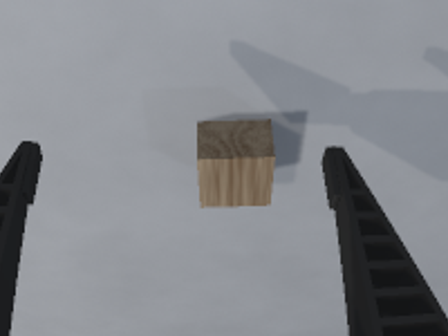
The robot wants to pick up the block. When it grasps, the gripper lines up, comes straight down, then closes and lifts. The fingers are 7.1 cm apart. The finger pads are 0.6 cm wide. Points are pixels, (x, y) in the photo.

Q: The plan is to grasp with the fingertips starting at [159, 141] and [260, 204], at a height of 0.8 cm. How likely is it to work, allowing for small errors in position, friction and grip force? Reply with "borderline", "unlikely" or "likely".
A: unlikely
